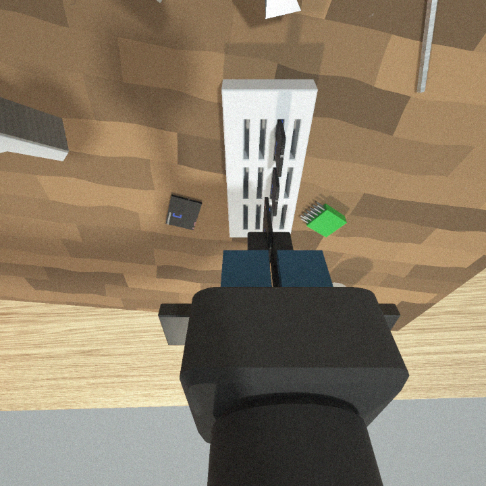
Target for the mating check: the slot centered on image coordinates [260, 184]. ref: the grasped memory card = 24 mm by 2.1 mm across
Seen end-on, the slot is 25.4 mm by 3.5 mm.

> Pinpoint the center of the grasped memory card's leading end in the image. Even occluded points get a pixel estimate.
(265, 214)

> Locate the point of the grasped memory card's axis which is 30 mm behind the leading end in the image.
(268, 248)

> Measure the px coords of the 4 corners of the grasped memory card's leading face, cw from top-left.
(264, 196), (268, 196), (266, 230), (262, 230)

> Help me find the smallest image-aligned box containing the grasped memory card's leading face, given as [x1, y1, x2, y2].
[262, 196, 268, 230]

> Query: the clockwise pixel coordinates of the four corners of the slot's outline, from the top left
(258, 168), (263, 168), (261, 198), (256, 198)

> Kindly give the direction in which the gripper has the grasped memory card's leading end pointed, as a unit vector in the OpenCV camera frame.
[0.00, -0.65, 0.76]

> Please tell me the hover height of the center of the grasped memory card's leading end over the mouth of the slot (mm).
33.8 mm

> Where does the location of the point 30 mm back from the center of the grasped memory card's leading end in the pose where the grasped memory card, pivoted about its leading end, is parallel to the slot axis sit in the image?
(268, 254)

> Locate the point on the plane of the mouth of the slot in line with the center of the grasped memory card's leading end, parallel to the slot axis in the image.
(262, 179)

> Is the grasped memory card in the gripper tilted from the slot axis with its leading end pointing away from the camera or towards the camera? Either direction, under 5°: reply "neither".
away

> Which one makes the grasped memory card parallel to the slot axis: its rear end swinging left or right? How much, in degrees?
left, 1°

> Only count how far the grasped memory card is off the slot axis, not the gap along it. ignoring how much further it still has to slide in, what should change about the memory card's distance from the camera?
make it farther

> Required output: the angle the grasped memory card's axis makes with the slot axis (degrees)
9°
